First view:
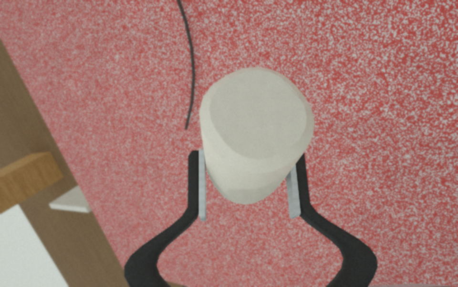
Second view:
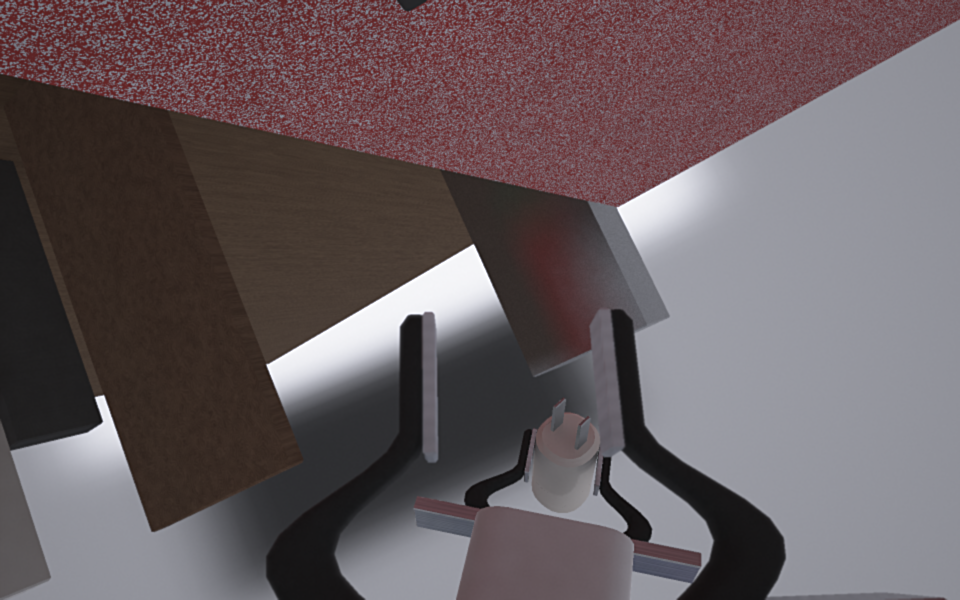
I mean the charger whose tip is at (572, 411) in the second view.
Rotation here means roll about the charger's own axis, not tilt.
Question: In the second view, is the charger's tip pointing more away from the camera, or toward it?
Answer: toward
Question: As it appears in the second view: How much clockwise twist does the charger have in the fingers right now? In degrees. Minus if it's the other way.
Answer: 32
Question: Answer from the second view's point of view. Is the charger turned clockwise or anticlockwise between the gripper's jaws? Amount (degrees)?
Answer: clockwise, 32°
